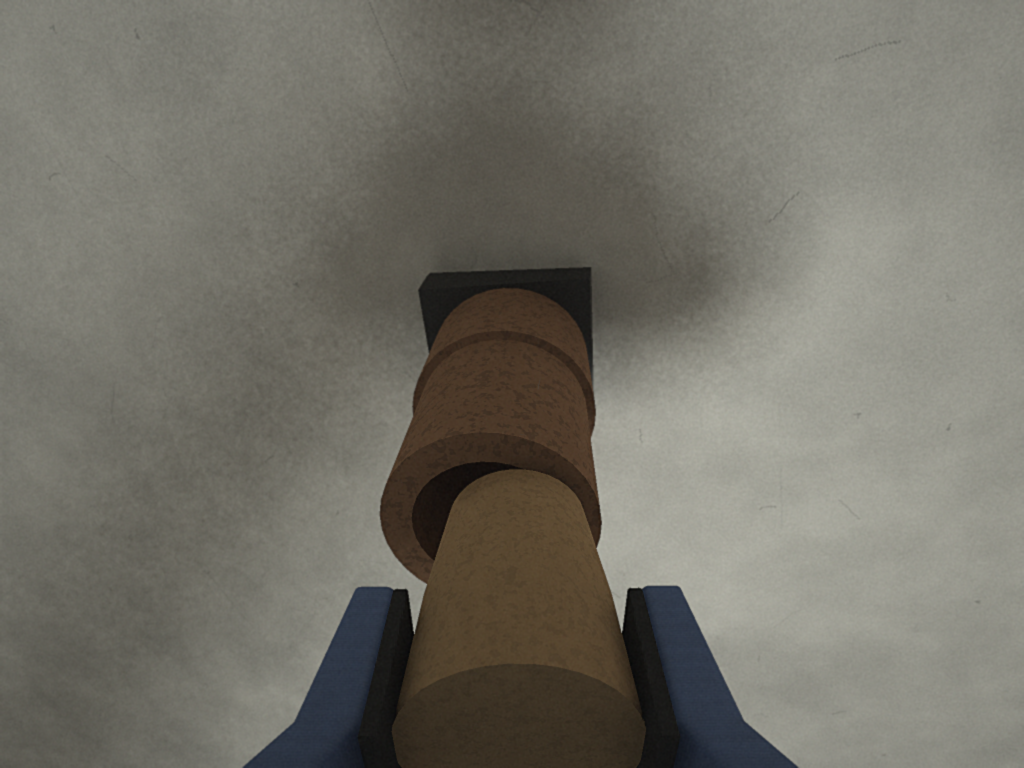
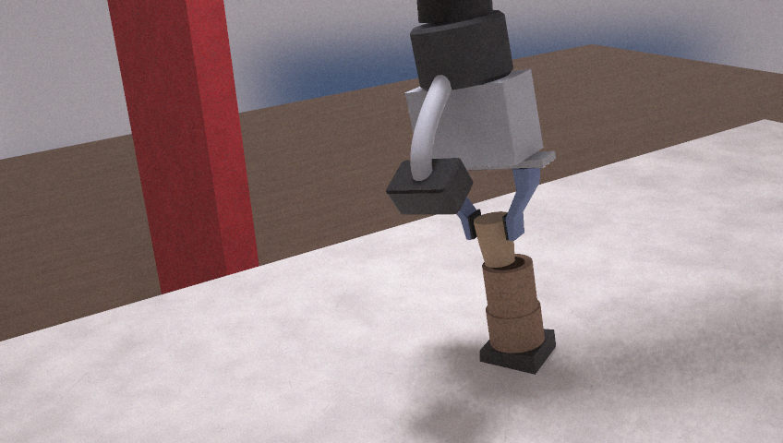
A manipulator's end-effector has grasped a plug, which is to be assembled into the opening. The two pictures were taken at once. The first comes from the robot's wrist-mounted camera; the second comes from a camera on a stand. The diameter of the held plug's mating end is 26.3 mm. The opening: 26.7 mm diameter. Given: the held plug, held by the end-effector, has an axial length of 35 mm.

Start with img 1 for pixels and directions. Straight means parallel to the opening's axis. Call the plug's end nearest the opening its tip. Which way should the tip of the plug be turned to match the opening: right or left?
Right
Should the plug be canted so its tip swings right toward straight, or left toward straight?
Right
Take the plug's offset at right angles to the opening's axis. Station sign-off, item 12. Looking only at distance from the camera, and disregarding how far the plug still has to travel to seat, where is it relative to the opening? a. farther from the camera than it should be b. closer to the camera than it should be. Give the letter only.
b
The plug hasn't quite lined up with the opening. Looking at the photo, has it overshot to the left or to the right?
It has overshot to the right.
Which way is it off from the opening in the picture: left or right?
Right
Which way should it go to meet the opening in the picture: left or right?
Left
